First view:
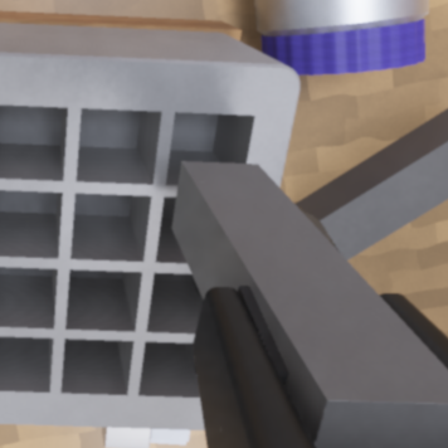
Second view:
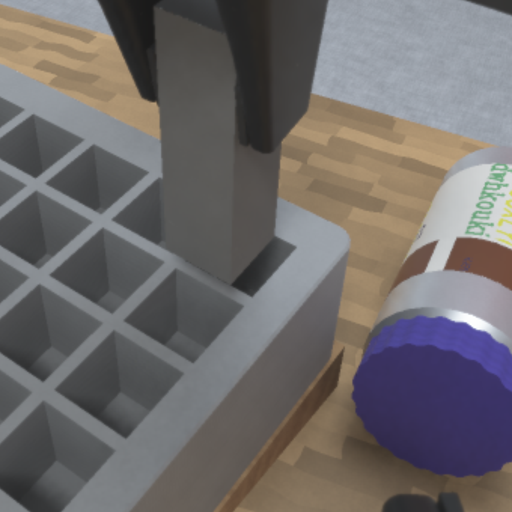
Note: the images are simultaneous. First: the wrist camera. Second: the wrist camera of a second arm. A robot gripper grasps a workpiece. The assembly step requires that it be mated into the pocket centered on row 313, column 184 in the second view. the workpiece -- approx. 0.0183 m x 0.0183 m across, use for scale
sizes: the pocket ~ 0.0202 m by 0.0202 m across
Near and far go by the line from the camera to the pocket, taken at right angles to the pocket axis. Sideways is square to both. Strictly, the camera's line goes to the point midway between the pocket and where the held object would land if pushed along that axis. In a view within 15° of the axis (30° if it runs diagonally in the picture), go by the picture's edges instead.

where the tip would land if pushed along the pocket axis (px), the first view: (201, 179)
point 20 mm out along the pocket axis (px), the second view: (183, 255)
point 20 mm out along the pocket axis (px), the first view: (221, 277)
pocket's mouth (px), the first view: (196, 231)
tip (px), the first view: (213, 196)
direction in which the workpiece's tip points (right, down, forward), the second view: [0.03, 0.71, 0.71]
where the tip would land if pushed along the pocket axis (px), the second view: (219, 271)
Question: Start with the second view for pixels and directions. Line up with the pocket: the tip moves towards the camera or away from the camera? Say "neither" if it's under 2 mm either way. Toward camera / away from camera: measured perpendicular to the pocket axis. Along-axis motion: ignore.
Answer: towards
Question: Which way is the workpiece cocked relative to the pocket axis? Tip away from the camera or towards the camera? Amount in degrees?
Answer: away, 1 degree
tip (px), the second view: (220, 243)
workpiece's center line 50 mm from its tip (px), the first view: (316, 355)
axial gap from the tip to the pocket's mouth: 9.9 mm
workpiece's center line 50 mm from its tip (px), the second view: (222, 71)
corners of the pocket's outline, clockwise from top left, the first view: (164, 196), (240, 199), (228, 265), (155, 262)
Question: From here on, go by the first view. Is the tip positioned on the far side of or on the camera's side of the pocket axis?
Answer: camera's side
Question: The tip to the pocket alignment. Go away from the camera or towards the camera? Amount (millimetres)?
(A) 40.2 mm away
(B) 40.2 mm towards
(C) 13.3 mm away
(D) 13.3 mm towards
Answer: C
